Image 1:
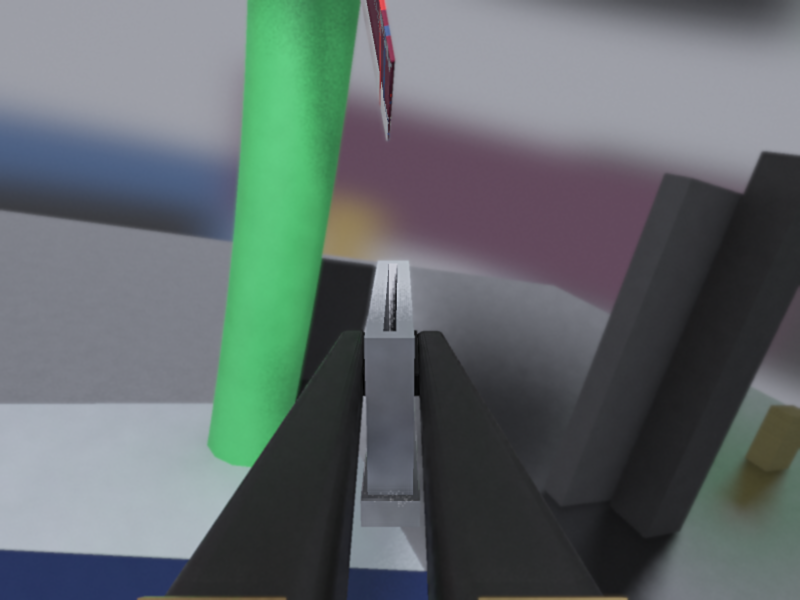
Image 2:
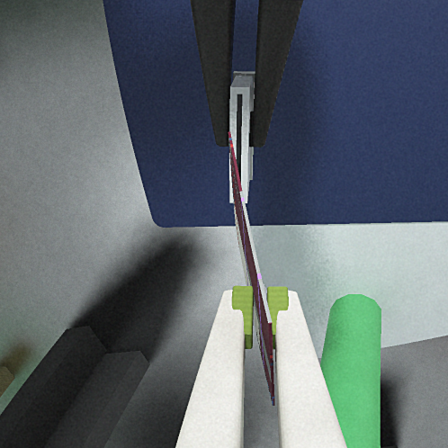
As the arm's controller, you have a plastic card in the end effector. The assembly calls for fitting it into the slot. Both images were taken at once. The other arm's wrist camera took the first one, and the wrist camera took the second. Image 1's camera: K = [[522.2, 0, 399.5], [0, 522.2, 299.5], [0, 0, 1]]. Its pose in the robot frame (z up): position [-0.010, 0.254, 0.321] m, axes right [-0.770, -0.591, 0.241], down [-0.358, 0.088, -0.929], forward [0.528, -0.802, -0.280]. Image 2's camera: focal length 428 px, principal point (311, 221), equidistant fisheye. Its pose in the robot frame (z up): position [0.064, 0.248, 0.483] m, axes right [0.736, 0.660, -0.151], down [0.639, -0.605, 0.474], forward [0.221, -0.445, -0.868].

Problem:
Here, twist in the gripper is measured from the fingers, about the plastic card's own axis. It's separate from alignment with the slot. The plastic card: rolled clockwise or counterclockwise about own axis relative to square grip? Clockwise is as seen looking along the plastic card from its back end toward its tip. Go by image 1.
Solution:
Counterclockwise

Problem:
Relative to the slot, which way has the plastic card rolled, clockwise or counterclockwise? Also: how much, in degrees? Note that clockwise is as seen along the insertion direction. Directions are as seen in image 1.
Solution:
Counterclockwise, 4°

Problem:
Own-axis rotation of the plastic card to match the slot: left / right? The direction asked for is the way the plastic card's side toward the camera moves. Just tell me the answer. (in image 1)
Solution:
Left

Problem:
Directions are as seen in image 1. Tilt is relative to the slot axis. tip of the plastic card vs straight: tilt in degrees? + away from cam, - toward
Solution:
-15°

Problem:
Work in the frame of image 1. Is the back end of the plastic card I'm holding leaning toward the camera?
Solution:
No.

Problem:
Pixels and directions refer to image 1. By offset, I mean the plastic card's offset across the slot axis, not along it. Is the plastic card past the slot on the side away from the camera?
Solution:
Yes

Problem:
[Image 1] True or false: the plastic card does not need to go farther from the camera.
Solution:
True
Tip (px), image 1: (390, 110)
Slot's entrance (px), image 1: (391, 290)
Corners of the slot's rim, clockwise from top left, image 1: (388, 263), (397, 263), (396, 331), (383, 331)
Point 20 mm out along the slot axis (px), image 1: (391, 208)
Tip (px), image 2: (233, 186)
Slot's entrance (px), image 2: (238, 147)
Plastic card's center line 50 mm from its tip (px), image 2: (251, 278)
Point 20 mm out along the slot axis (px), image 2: (236, 161)
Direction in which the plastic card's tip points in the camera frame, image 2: [-0.25, -0.68, 0.69]
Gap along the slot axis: 42 mm
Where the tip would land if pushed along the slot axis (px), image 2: (239, 153)
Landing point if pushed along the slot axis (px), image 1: (391, 286)

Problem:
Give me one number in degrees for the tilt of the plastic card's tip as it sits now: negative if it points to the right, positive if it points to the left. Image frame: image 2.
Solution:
+13°
